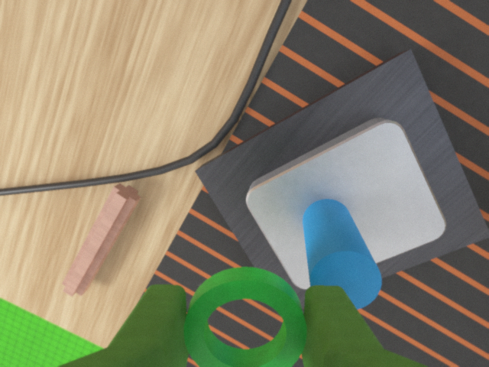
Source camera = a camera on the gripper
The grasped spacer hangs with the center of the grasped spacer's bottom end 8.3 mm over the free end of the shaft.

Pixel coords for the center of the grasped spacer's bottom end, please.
(245, 317)

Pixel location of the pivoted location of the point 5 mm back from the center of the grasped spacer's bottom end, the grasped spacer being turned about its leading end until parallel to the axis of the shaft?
(242, 331)

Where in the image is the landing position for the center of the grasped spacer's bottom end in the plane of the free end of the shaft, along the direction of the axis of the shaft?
(249, 297)

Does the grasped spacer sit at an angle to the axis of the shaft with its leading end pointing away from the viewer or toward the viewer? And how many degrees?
away, 1.5°

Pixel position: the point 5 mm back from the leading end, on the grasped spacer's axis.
(245, 331)

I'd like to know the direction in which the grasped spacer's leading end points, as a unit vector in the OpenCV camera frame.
[0.00, -0.25, 0.97]

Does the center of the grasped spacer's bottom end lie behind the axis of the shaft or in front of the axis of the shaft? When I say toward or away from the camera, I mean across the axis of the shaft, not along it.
behind

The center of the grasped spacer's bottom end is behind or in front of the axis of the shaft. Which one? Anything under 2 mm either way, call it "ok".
behind

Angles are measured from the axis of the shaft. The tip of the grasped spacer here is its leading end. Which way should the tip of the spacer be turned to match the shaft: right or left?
Right

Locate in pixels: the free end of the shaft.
(345, 282)

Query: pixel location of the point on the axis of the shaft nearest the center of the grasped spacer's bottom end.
(351, 302)

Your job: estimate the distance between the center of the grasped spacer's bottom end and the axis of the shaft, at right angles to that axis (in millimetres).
27.0 mm
